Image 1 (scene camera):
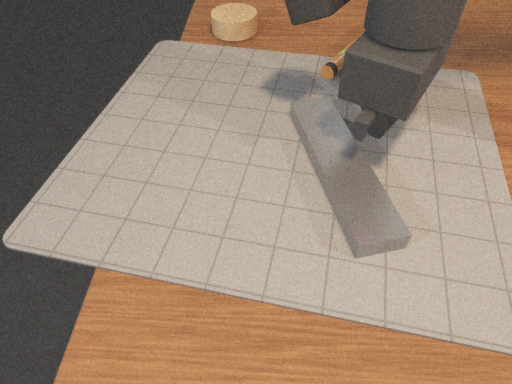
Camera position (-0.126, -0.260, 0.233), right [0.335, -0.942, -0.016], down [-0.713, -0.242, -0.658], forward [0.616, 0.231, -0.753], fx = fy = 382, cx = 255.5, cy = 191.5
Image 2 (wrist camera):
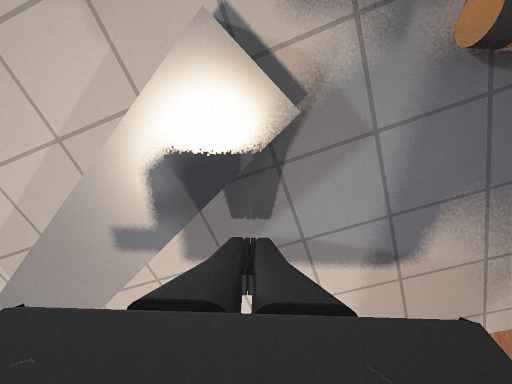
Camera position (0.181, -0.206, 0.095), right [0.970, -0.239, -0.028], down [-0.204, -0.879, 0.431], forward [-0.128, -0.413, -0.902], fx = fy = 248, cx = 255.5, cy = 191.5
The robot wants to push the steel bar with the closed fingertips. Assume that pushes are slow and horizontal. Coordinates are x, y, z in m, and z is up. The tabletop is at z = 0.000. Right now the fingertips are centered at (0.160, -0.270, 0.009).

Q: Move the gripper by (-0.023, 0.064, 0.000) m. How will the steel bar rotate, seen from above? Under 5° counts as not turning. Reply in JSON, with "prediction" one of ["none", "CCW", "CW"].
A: {"prediction": "CCW"}

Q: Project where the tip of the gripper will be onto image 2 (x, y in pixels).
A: (137, 108)

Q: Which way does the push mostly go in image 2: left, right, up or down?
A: up

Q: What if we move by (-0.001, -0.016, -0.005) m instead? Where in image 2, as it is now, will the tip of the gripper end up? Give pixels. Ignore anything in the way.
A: (258, 266)

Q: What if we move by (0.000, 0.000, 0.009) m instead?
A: (249, 261)

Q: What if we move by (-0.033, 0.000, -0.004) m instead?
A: (182, 254)

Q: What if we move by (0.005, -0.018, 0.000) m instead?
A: (270, 276)
